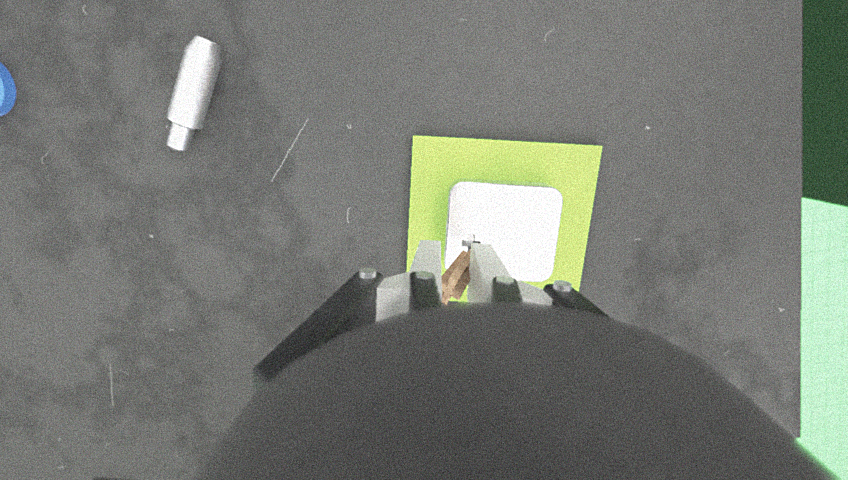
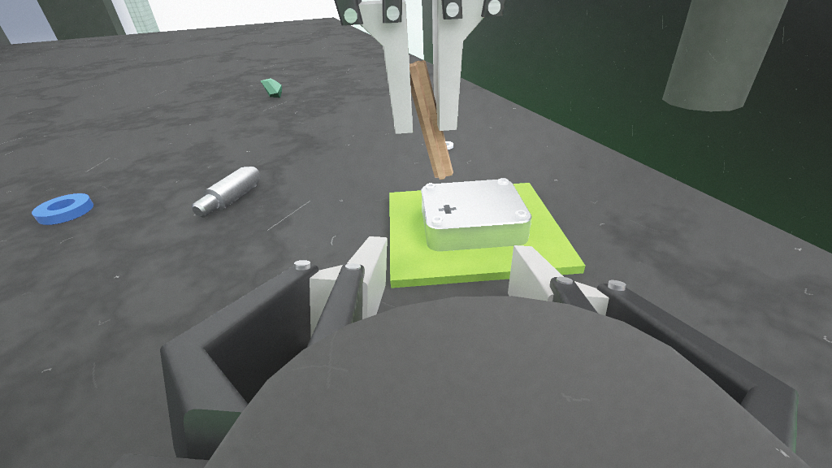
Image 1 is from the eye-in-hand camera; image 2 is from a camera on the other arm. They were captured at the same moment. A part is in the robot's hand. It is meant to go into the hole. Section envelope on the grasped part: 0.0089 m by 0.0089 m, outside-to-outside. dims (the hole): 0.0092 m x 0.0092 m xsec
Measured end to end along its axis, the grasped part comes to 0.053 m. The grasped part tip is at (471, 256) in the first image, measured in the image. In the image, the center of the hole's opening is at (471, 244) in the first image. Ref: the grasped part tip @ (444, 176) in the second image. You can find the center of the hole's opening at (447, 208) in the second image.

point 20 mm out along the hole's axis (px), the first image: (474, 257)
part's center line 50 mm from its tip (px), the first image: (449, 289)
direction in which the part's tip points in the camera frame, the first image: [0.26, -0.16, 0.95]
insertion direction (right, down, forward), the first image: [0.04, -0.26, 0.97]
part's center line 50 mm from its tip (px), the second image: (416, 69)
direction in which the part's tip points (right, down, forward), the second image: [0.27, 0.83, 0.49]
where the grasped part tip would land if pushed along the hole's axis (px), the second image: (444, 209)
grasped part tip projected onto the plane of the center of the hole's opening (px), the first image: (467, 244)

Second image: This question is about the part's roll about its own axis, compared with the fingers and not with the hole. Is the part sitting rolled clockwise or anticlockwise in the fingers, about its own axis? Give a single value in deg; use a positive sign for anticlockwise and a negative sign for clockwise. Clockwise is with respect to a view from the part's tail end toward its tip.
-20

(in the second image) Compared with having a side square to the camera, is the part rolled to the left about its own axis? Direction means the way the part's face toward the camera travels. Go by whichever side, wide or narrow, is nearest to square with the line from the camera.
yes

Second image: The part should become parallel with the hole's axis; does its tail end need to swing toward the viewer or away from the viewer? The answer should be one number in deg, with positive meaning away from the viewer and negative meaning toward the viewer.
-3

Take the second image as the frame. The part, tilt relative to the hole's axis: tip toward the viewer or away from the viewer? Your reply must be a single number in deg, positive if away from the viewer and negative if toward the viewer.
-3

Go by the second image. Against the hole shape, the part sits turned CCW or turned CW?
CW

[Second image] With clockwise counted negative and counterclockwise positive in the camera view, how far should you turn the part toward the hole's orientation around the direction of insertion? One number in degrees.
+19°

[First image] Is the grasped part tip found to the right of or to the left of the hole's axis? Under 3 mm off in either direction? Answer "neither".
neither

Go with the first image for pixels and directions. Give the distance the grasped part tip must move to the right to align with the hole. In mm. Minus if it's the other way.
1.6
